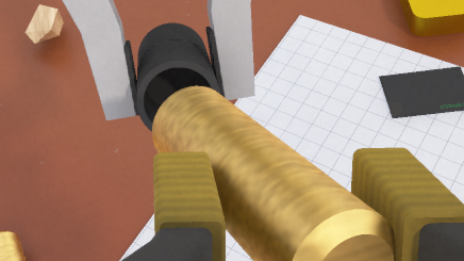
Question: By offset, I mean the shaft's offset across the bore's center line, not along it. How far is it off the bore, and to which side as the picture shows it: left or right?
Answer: 1 mm to the right
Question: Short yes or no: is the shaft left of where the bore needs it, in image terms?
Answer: No
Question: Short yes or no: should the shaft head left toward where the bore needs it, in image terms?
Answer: Yes
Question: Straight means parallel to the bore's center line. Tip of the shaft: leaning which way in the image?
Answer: Left
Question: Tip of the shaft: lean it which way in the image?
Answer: Right
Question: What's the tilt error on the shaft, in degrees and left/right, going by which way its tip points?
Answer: 19.0° left
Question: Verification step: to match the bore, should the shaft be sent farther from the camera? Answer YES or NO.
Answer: YES
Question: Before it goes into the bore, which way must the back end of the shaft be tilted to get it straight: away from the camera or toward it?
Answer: The back end must be tilted 5.0° toward the camera.
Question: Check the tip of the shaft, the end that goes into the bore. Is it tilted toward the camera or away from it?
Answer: Toward the camera
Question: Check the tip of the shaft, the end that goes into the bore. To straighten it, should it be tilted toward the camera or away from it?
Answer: Away from it
